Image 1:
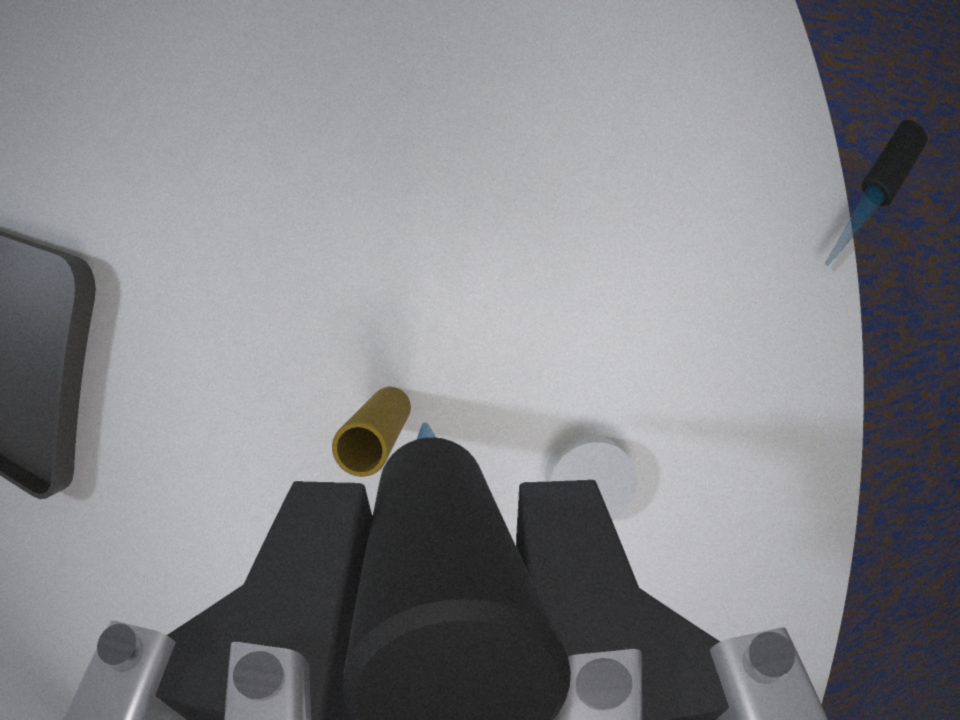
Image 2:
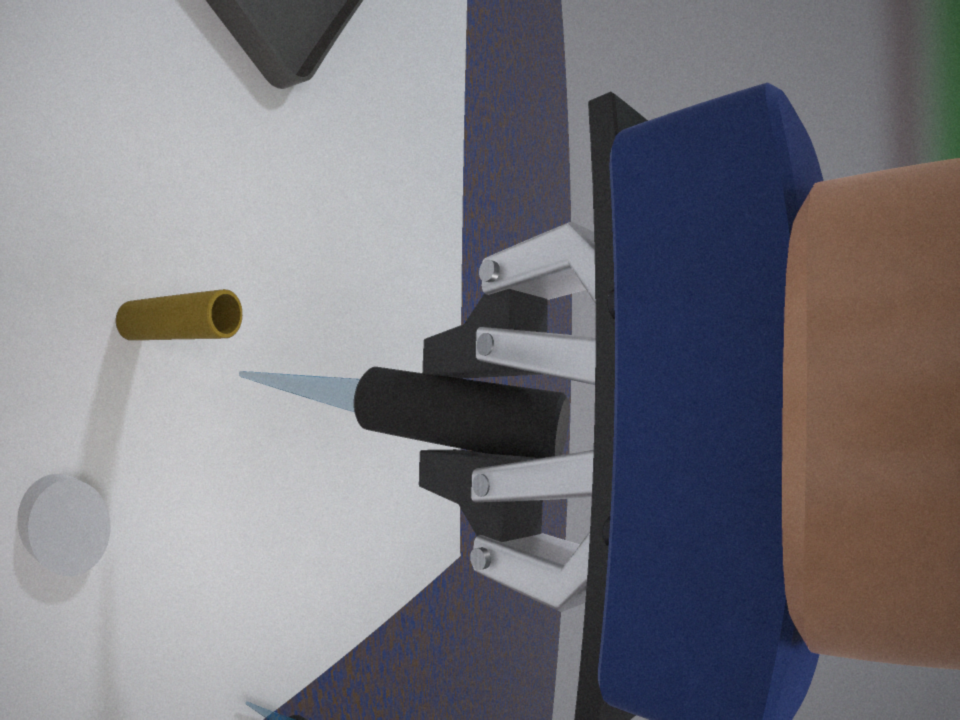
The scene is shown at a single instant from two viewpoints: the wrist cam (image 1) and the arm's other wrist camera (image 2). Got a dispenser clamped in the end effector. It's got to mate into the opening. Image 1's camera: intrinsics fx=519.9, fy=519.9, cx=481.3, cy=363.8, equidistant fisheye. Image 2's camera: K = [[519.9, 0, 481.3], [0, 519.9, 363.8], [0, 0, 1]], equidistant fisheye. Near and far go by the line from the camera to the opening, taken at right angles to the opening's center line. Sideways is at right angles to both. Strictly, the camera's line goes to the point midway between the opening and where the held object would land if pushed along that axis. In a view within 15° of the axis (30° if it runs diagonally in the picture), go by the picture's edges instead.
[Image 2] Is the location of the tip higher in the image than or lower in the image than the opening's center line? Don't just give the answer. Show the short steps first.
Tip at (240, 373), opening at (226, 313)
Gap along the axis ≈ 2.2 mm
Pushed straight in, it lands at (236, 373)
Its miss has a component of 60.0 px down in the image
Scale that way ≈ 3.33 px/mm
Offset = 60.0 / 3.33 = 18.0 mm
So: Lower

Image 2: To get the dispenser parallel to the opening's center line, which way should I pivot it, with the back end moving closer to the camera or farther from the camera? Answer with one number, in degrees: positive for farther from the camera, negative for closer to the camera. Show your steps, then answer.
If it were straight, the dispenser would be seen about 43° from end-on
It's seen about 45° from end-on
Its back end leans 45 - 43 = 2° farther from the camera, so its tip points closer to the camera
So: -2

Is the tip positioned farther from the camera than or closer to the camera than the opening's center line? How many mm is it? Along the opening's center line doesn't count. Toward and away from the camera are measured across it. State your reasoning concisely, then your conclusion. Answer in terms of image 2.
Image 2: tip at (240, 373), opening at (226, 313)
Image 1: tip at (425, 426), opening at (359, 449)
Let g be the gap along the axis, d the offset away from image 2's camera, and s the offset downward in image 2
s ≈ 18.0 mm
In image 2 it looks 3.4 mm out along the axis: 0.66 g + 0.75 d - 0.06 s = 3.4
In image 1 it looks -14.1 mm out along the axis: 0.34 g - 0.66 d - 0.67 s = -14.1
Solving: g = 2.1 mm, d = 4.2 mm
So: Farther, 4.2 mm

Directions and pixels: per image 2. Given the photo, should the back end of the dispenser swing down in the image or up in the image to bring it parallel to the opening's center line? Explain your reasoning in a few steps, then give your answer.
Tip at (240, 373)
50 mm back along its center line: (379, 399)
If it were straight, that would be at (378, 379)
The difference has a component of 20.0 px down in the image
At about 3.98 px/mm, that's 20.0 / 3.98 = 5.0 mm
Its back end leans asin(5.0 / 50) = 6° that way, so its tip points up in the image
So: Up

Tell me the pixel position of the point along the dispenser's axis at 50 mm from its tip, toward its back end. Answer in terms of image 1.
(432, 492)

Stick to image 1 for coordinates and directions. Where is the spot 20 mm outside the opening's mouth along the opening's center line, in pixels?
(341, 474)

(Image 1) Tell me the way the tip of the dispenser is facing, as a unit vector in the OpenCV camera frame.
[-0.13, -0.08, 0.99]

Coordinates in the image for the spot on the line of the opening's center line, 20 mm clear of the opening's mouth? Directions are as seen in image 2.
(273, 311)

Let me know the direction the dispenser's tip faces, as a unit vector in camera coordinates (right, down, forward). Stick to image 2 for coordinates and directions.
[-0.94, -0.12, 0.33]

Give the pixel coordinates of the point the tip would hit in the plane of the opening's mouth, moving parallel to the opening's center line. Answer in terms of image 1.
(425, 424)
